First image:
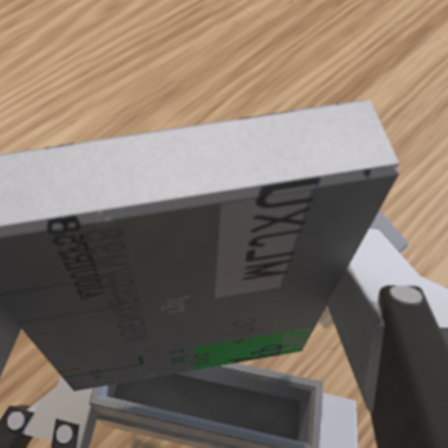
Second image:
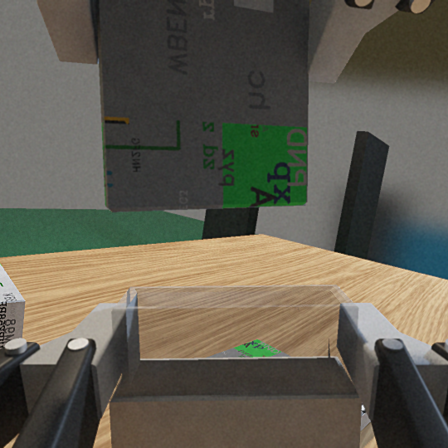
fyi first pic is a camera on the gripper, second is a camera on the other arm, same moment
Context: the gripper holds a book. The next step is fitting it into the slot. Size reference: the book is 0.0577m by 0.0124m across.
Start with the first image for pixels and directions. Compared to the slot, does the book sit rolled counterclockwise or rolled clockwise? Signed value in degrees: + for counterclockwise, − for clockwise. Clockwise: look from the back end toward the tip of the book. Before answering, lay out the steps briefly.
Across its tip, its midline runs from [75, 365] to [292, 328]
Matched to the slot, that would run from [80, 324] to [296, 370]
So it's rolled about 21° counterclockwise
Answer: 21
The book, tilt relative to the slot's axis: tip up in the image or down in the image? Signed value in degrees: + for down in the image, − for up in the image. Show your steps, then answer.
Tip at [185, 346]
50 mm back along its center line: [180, 277]
If it were straight, that would be at [178, 290]
The difference has a component of 12.8 px up in the image
At about 5.32 px/mm, that's 12.8 / 5.32 = 2.4 mm
Its back end leans asin(2.4 / 50) = 3° that way, so its tip points down in the image
Answer: 3
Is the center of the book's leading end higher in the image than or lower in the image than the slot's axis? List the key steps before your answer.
Tip at [185, 346], slot at [206, 392]
Gap along the axis ≈ 24.6 mm
Pushed straight in, it lands at [187, 364]
Its miss has a component of 28.0 px up in the image
Scale that way ≈ 3.78 px/mm
Offset = 28.0 / 3.78 = 7.4 mm
Answer: higher
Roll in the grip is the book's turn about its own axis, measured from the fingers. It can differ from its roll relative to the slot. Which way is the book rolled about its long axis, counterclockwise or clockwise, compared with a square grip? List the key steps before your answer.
Across its tip, its midline runs from [75, 365] to [292, 328]
Square in the fingers, that would run from [75, 344] to [296, 349]
So it's rolled about 11° counterclockwise
Answer: counterclockwise
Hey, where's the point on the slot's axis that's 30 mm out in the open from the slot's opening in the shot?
[206, 374]
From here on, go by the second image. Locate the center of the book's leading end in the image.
[210, 207]
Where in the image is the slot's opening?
[234, 295]
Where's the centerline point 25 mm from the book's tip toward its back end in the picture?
[209, 119]
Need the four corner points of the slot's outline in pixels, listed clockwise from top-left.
[137, 289], [330, 287], [343, 302], [125, 305]
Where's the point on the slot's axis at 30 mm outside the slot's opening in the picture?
[234, 190]
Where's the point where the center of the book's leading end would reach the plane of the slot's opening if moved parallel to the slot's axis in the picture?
[212, 288]
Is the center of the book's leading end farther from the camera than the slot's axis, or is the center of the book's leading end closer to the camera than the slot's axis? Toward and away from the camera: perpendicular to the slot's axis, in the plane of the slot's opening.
farther
